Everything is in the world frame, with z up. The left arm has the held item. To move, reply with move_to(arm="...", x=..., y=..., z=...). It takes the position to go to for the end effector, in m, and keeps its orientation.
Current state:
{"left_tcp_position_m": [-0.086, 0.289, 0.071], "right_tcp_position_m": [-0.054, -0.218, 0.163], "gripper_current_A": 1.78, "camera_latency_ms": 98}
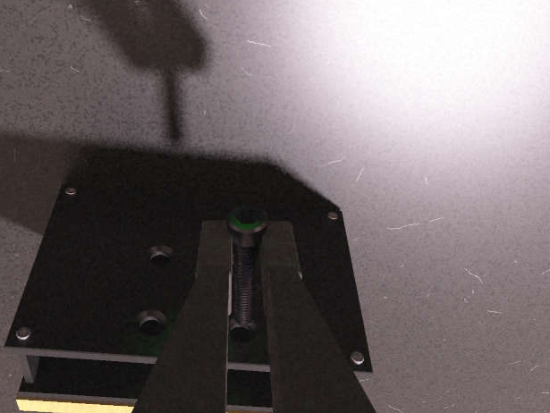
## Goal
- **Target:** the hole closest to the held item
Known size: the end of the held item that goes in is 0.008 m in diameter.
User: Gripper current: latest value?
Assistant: 1.78 A

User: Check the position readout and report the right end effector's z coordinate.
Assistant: 0.163

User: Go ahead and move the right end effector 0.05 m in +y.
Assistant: move_to(arm="right", x=-0.054, y=-0.168, z=0.163)
